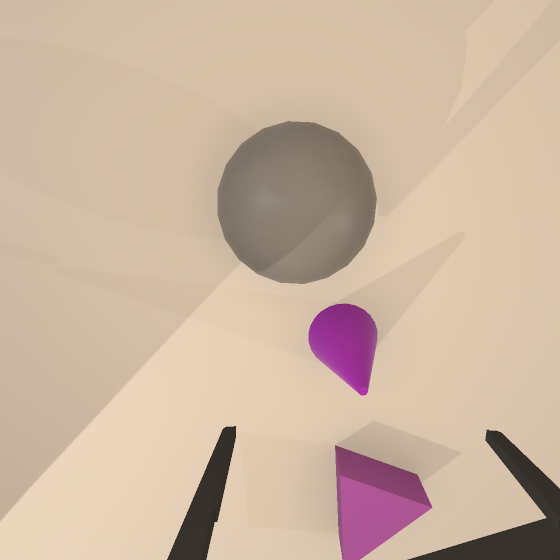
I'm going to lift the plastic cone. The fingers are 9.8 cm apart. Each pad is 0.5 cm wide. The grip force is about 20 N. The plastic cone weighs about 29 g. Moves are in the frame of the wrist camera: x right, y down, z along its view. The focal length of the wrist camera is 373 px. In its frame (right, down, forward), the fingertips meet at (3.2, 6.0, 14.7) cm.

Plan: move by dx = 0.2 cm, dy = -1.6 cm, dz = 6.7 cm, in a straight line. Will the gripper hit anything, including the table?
No.

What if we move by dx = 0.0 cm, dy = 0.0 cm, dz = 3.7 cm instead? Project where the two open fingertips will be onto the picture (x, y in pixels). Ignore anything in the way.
(244, 400) and (443, 403)

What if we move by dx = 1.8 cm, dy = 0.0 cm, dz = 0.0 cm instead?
(281, 431) and (532, 434)

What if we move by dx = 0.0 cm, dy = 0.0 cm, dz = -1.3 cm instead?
(232, 444) and (504, 449)

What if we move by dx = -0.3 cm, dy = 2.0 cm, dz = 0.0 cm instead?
(228, 480) and (477, 485)

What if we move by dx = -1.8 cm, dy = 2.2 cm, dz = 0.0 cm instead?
(190, 486) and (439, 491)

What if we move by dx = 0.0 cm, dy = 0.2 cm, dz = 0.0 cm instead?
(236, 434) and (485, 438)

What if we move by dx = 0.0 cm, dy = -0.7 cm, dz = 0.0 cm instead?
(236, 412) and (485, 415)

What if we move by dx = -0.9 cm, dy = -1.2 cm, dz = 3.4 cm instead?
(226, 378) and (427, 380)
